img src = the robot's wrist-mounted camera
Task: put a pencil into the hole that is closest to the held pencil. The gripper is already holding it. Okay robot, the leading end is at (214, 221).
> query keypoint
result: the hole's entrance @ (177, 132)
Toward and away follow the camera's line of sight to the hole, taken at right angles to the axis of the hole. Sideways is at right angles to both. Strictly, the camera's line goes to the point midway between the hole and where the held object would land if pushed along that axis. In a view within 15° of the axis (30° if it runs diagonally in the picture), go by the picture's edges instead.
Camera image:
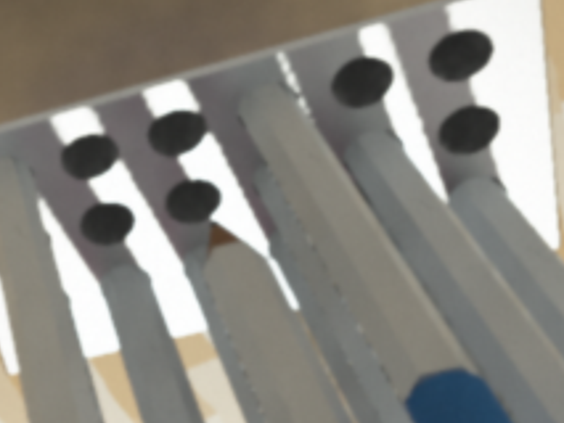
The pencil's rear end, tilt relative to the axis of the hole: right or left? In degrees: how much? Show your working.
Leading end at (214, 221)
30 mm back along its center line: (279, 359)
If it were straight, that would be at (279, 359)
The difference has a component of 0.0 px left
At about 8.64 px/mm, that's 0.0 / 8.64 = 0.0 mm
Its rear end leans asin(0.0 / 30) = 0° that way
Answer: 0°
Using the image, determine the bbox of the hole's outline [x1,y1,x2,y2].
[147, 107, 207, 157]
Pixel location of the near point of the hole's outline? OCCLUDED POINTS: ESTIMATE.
(167, 110)
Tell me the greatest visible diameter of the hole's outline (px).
61
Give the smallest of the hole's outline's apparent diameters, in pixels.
48
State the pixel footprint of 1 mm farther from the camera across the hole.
5.3
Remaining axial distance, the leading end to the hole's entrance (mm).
22.8 mm
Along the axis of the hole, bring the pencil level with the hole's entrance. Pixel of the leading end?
(175, 139)
